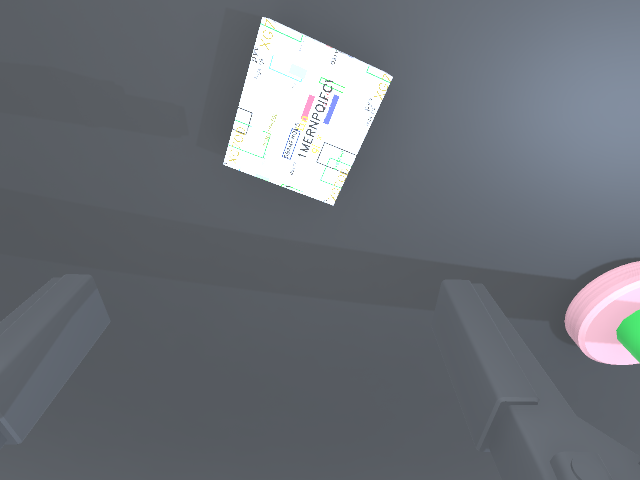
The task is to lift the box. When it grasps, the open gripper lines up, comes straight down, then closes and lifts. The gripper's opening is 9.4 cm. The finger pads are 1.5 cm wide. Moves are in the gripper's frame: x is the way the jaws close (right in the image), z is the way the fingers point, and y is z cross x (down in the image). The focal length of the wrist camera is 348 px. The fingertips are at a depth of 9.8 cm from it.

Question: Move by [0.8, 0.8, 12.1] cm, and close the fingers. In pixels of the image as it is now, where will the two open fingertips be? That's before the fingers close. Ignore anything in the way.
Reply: [231, 176] and [390, 178]

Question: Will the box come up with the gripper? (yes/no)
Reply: no
